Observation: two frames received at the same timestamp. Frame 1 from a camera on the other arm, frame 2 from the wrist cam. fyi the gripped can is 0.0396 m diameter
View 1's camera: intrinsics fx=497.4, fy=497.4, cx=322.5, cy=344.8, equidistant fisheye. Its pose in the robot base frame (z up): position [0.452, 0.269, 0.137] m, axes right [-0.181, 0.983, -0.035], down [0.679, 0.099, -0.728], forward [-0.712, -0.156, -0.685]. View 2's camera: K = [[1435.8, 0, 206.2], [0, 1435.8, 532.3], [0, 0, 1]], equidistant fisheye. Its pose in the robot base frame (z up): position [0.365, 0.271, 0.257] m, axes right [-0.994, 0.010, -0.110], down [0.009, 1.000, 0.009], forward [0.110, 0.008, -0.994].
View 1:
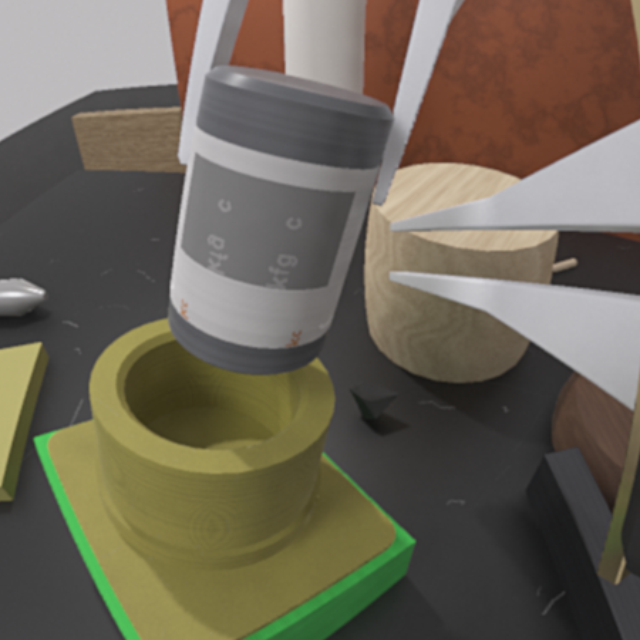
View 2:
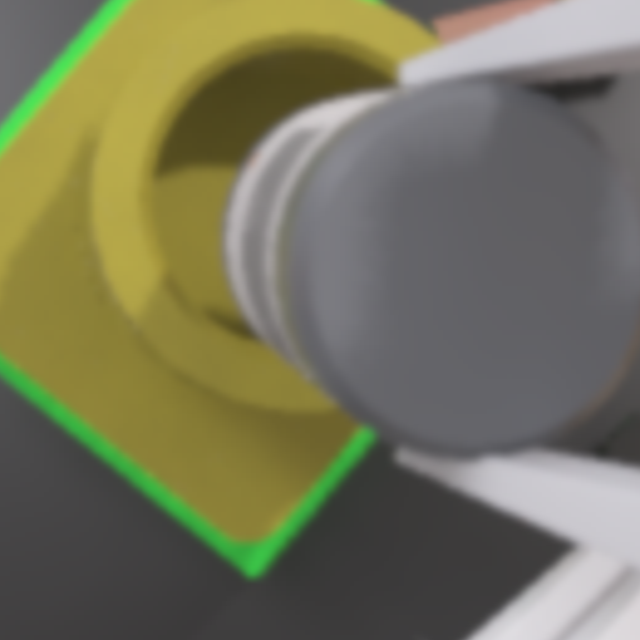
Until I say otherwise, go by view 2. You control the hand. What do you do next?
Tilt the gripped can's back end 4° up in the image, pivoting on its leading end. Move the gripped can 4.6 mm left and 6.2 mm up in the image. Then guide it straight in.
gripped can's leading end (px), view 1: (245, 330)
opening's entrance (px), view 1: (213, 379)
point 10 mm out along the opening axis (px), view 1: (215, 348)
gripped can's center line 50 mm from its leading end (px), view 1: (290, 133)
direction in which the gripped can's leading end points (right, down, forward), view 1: [-0.25, 0.81, 0.54]
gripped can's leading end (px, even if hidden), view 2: (357, 238)
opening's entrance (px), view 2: (308, 198)
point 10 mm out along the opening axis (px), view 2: (320, 195)
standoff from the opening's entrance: 14.4 mm
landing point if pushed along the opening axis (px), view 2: (337, 239)
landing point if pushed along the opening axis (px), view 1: (240, 375)
